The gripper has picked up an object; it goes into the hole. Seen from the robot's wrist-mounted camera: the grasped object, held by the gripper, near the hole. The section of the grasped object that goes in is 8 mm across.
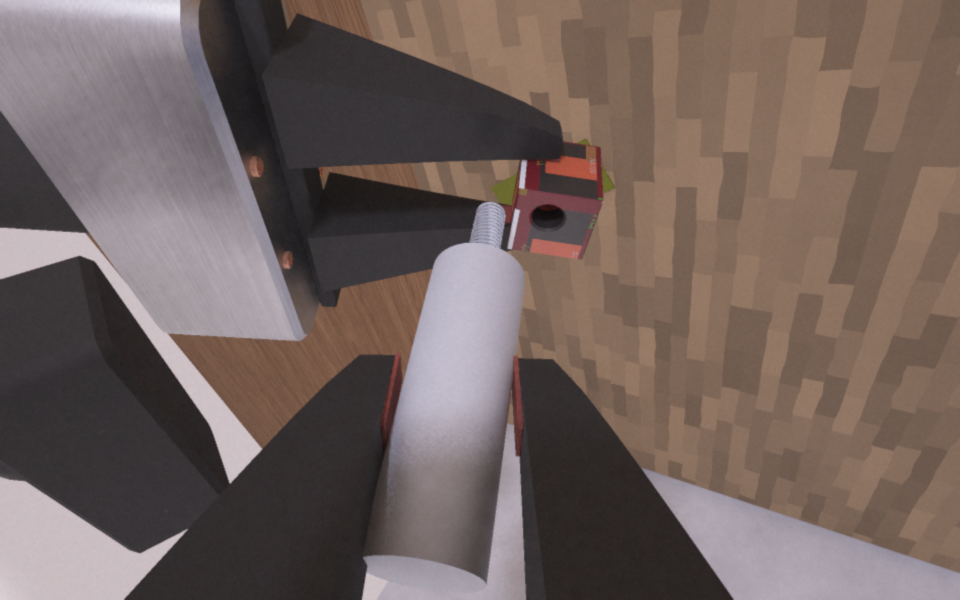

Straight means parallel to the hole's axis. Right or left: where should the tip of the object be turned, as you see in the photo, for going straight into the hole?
left
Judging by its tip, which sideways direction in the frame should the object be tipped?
Left
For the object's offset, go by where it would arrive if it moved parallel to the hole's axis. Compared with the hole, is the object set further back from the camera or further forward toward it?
Further forward
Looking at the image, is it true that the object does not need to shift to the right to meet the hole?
No
